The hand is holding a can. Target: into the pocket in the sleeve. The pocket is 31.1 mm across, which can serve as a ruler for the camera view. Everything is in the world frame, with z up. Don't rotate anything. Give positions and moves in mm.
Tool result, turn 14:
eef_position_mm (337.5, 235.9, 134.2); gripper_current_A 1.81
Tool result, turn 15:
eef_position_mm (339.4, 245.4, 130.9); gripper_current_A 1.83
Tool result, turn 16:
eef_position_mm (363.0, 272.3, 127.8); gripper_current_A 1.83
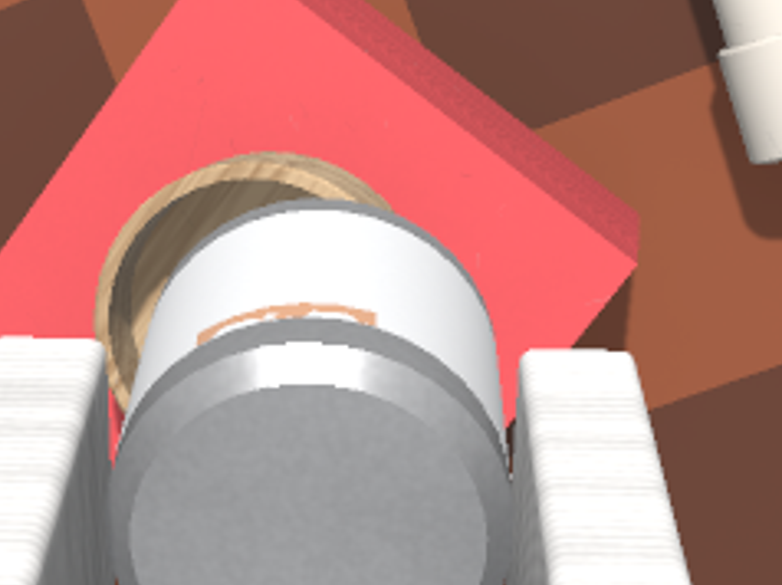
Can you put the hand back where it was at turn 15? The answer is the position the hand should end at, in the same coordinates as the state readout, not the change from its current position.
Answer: (339.4, 245.4, 130.9)

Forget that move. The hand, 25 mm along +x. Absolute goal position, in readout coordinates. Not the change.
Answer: (388.0, 272.3, 127.8)
